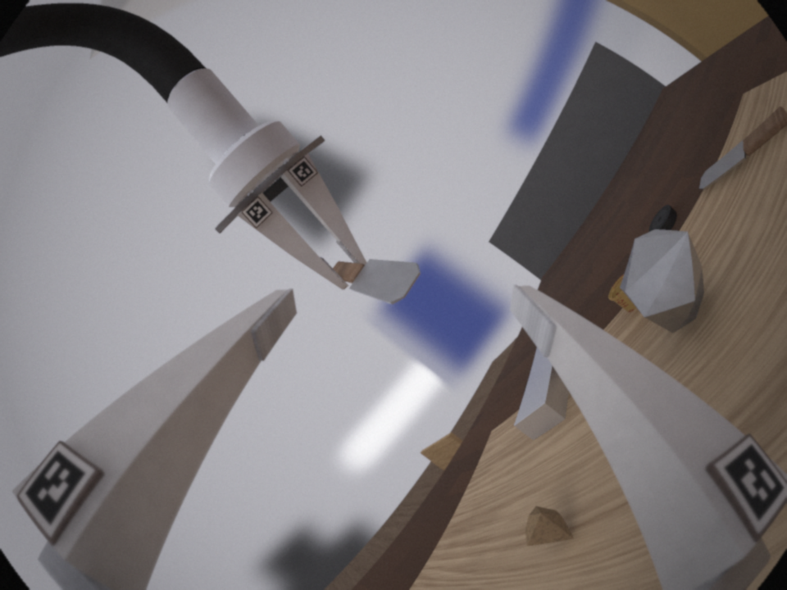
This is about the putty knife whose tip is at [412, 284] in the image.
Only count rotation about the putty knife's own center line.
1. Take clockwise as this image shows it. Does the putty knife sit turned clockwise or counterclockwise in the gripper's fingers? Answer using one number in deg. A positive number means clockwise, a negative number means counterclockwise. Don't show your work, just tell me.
-9

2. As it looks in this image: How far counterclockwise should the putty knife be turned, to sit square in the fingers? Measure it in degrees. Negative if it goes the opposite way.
-9

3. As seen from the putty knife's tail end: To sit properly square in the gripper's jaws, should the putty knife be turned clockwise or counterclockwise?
Counterclockwise

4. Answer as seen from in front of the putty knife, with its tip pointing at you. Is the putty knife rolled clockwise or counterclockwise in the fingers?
Counterclockwise
